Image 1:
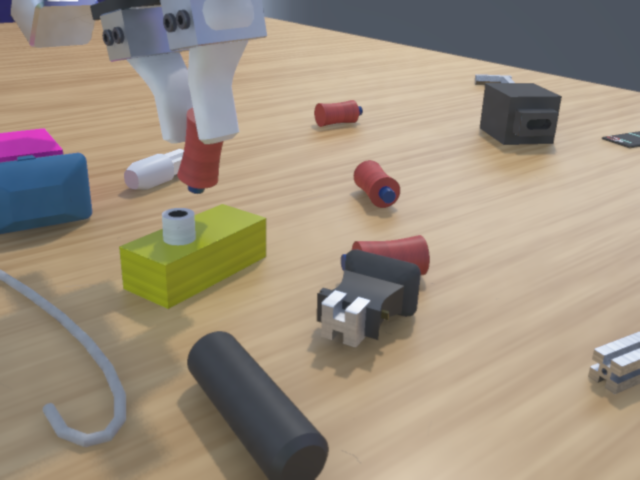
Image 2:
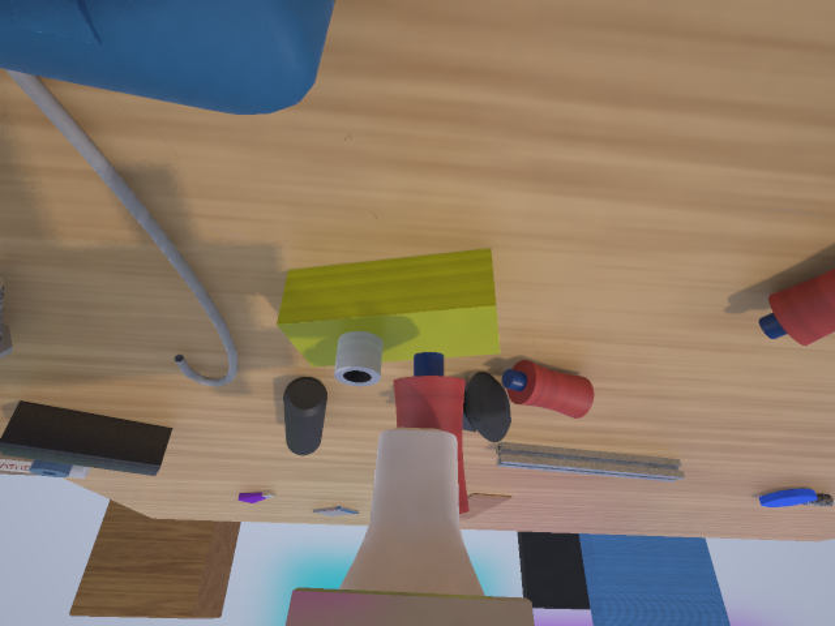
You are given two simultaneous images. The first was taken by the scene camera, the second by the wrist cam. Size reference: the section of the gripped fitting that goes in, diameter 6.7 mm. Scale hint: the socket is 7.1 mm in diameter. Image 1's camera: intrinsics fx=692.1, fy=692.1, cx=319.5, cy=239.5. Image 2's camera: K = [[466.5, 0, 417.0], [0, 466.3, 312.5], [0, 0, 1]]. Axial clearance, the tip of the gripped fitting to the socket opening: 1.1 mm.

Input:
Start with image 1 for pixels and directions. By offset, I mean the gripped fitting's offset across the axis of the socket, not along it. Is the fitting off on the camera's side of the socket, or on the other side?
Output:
the other side
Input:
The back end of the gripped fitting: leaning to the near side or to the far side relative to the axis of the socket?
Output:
near side
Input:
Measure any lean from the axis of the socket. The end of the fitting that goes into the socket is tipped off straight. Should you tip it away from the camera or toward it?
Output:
toward
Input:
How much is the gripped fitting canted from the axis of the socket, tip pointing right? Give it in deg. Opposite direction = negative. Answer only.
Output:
-10
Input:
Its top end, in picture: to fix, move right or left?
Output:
left
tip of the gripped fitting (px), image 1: [195, 189]
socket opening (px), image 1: [178, 213]
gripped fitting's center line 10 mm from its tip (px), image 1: [199, 167]
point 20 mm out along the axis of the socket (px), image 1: [175, 160]
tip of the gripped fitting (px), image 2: [428, 354]
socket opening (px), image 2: [357, 376]
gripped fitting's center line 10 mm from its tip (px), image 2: [429, 400]
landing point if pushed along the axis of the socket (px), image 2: [428, 350]
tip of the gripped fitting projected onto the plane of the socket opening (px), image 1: [196, 192]
